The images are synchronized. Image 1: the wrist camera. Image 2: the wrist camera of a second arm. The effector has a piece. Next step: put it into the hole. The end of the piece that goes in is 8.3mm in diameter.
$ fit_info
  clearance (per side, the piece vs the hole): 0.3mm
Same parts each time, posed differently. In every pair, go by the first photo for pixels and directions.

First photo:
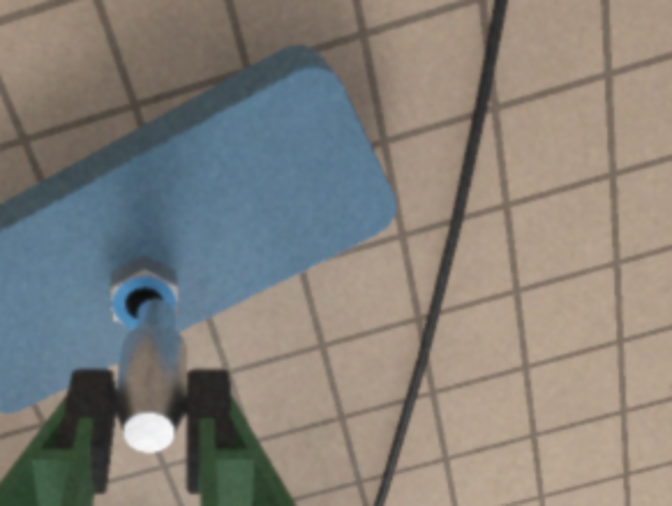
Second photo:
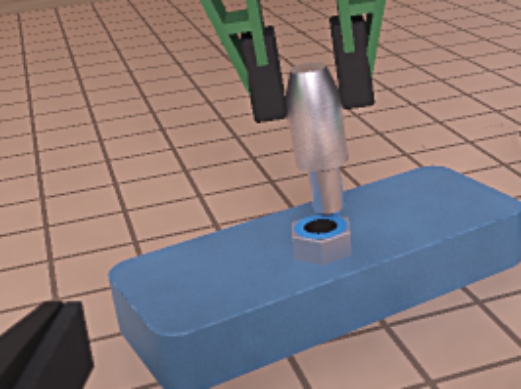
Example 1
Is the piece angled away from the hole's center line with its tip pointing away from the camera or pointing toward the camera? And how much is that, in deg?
0.1 deg away

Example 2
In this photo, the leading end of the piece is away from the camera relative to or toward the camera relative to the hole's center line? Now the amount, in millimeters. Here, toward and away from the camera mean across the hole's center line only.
0 mm

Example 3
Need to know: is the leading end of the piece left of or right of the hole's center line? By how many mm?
3 mm right
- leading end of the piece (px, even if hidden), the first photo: [156, 312]
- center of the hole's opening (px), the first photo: [144, 303]

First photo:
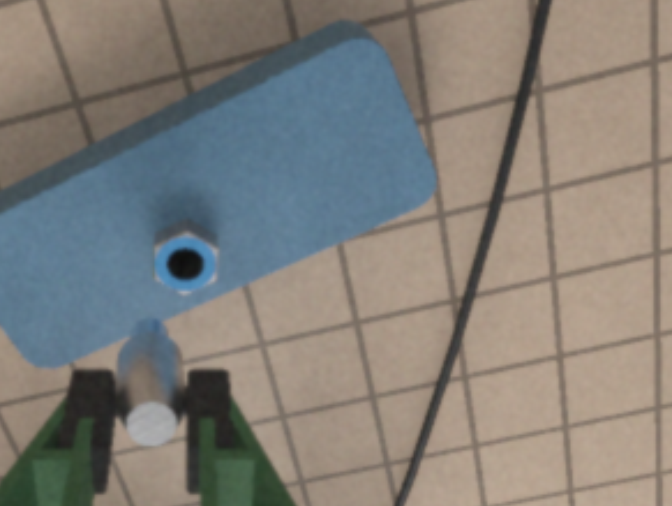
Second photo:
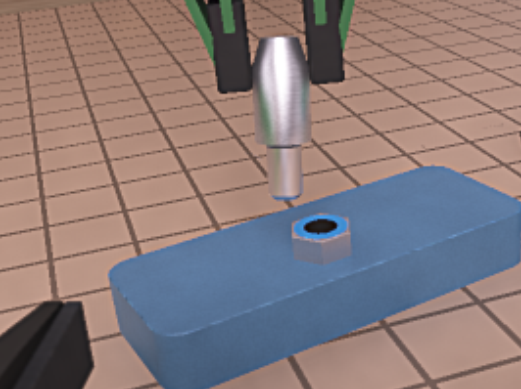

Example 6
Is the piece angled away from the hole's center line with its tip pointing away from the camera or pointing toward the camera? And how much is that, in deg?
9.9 deg away

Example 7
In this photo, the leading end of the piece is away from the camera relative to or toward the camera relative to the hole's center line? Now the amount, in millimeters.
10 mm away

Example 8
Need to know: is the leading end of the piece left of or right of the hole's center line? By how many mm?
8 mm left
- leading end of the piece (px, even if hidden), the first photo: [149, 333]
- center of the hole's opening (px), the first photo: [185, 264]
